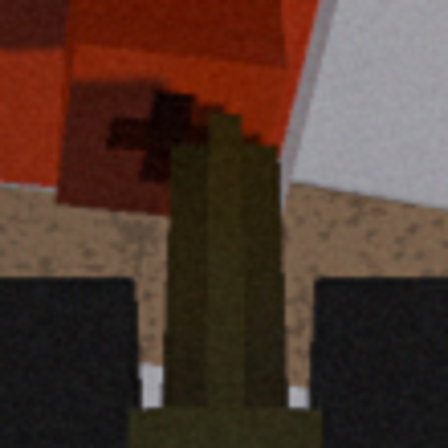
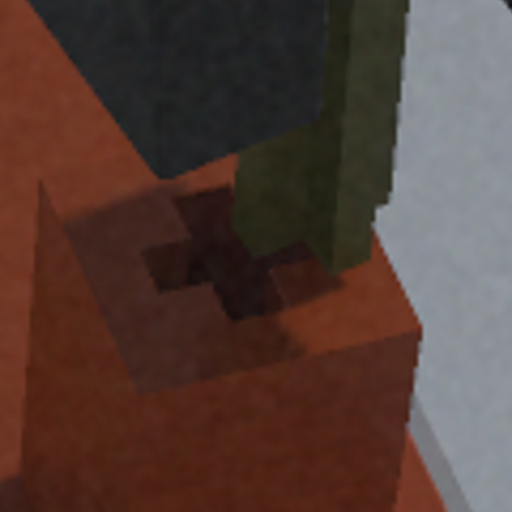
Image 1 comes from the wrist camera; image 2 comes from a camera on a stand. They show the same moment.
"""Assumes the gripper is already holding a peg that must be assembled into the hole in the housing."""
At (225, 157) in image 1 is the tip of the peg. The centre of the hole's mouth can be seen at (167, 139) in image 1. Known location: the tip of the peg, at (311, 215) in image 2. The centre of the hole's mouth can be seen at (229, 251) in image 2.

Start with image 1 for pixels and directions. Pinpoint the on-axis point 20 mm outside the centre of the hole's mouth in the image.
(170, 319)
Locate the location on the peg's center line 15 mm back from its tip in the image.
(225, 289)
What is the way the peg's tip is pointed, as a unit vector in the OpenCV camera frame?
[-0.01, -0.69, 0.72]
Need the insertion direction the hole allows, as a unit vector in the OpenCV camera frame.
[-0.04, -0.70, 0.72]
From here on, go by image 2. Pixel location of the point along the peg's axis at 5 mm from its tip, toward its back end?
(316, 154)
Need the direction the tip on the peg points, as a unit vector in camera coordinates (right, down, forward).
[0.00, 0.56, 0.83]
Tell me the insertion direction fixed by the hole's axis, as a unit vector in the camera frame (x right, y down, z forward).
[-0.04, 0.58, 0.82]
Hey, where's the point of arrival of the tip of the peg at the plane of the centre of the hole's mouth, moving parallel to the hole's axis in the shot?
(309, 233)
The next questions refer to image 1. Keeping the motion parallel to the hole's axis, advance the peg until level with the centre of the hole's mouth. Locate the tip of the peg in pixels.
(224, 145)
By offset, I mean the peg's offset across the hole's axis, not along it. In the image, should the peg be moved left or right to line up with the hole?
Left
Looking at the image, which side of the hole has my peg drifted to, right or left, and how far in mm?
Right, 4.5 mm
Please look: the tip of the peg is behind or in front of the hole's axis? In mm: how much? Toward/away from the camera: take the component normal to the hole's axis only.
0.8 mm behind
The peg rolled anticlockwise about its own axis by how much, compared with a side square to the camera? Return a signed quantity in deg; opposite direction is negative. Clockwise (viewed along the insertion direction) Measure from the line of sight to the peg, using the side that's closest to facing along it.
0
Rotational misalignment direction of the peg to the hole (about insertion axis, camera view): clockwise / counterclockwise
counterclockwise
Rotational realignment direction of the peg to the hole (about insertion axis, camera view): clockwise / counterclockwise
clockwise
